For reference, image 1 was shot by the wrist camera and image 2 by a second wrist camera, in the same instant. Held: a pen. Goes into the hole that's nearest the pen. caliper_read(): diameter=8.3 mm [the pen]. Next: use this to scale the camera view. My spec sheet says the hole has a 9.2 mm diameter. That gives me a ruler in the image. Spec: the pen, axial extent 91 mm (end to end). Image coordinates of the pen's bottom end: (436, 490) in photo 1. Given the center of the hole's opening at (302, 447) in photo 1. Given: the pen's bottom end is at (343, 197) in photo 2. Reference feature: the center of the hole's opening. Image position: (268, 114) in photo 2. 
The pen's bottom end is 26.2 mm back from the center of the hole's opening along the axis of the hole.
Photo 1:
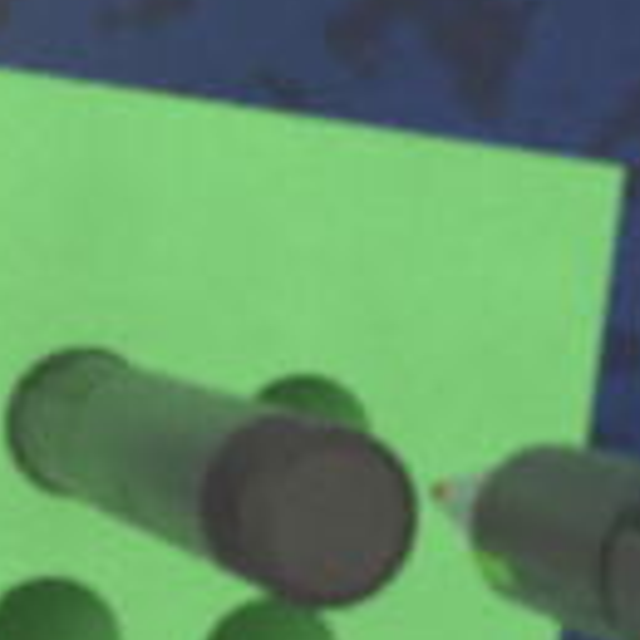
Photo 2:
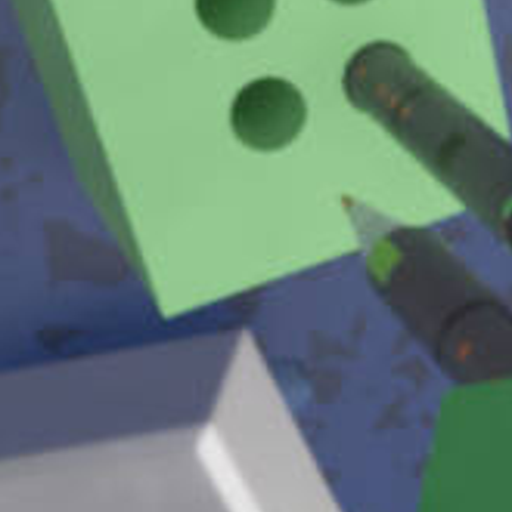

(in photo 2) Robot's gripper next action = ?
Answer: It's lined up and straight, so push it straight in.
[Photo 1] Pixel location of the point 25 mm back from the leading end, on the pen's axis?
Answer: (601, 543)
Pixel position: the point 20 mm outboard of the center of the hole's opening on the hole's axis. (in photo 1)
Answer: (400, 478)
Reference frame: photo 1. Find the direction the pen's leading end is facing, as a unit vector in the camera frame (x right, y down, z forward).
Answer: [-0.42, 0.01, 0.91]
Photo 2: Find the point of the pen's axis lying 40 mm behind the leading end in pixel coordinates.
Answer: (499, 364)
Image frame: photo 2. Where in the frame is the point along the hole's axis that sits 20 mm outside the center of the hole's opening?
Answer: (325, 176)
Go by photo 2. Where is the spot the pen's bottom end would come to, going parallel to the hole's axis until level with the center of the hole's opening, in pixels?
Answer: (267, 114)
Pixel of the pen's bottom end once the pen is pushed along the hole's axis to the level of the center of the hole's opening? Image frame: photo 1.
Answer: (304, 448)
